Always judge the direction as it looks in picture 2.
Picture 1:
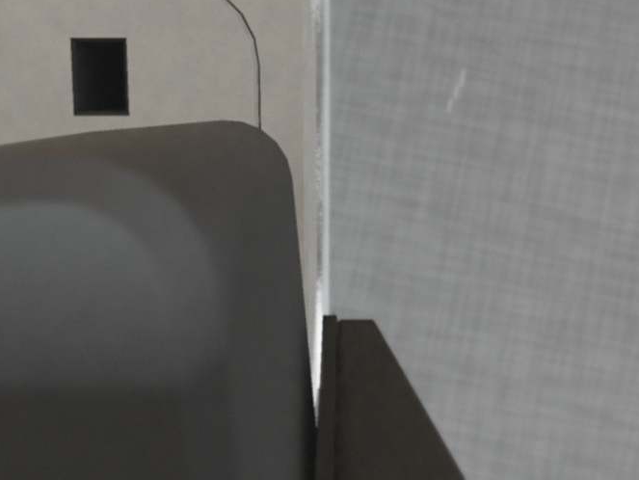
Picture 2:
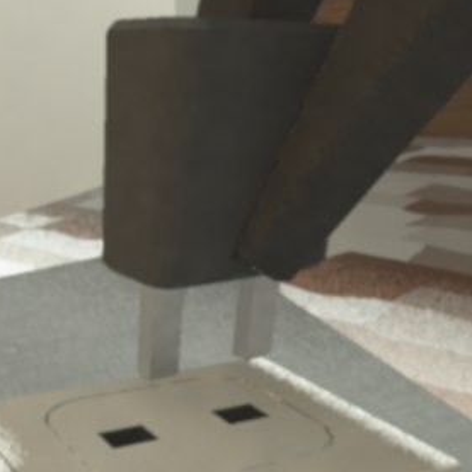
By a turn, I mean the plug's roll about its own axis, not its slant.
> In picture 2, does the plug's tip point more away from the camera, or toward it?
Away
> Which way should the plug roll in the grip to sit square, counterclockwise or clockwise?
Clockwise
